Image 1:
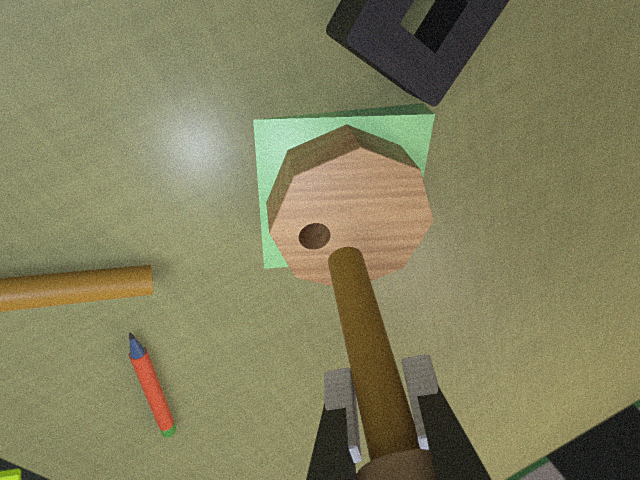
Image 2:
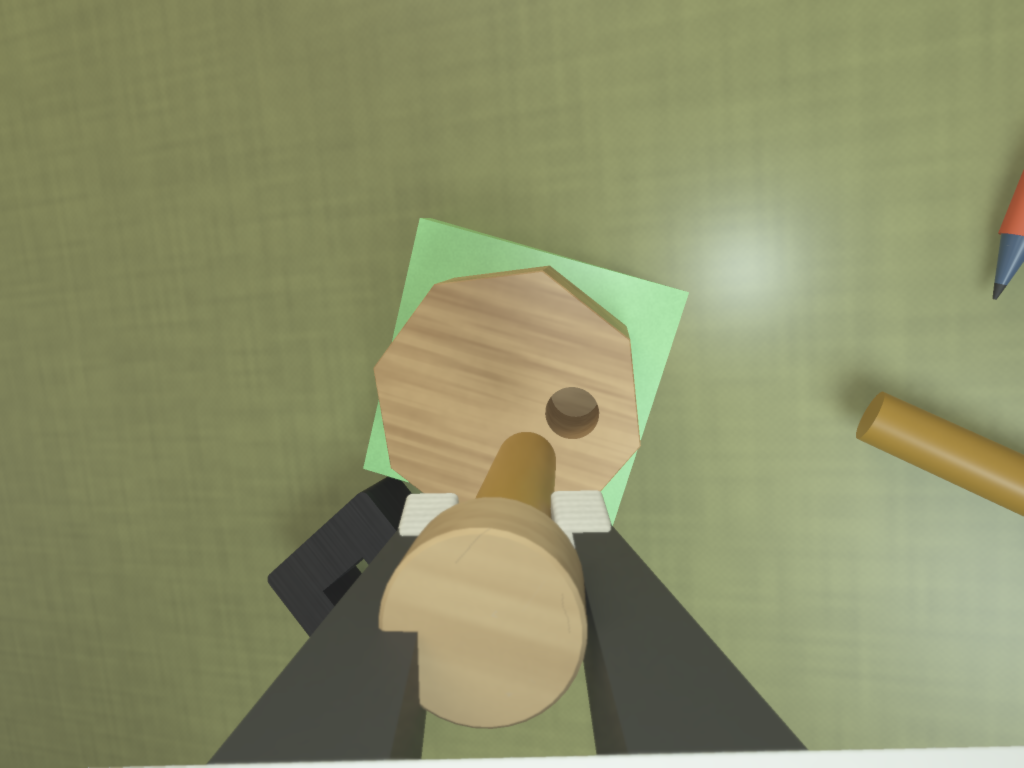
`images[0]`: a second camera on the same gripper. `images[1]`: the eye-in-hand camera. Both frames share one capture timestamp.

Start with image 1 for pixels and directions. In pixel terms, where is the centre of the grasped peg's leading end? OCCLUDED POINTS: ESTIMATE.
[345, 259]

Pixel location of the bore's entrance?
[314, 236]

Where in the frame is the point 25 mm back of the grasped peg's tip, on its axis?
[360, 316]

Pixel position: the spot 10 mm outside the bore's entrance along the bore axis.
[318, 251]

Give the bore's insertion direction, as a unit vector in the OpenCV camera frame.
[-0.16, -0.57, 0.81]

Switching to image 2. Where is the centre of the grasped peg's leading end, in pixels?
[526, 461]

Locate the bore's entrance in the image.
[572, 413]

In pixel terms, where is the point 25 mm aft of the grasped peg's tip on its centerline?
[518, 490]

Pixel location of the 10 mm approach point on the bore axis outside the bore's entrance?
[570, 424]

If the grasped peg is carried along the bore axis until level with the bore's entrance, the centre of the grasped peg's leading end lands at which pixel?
[536, 429]

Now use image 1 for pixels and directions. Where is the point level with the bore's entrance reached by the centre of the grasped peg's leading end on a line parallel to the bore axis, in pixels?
[332, 222]

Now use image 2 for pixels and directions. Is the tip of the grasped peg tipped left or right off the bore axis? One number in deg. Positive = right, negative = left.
-1.2

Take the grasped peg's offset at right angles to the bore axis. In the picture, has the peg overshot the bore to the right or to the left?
It has overshot to the left.

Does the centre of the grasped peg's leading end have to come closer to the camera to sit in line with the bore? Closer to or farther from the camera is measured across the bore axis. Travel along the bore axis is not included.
Yes

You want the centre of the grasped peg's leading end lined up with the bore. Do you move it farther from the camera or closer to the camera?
Closer

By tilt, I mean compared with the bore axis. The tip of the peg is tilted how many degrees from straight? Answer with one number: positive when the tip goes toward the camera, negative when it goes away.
-7.0°

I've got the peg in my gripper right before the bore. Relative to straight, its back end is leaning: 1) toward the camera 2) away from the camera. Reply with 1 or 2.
1
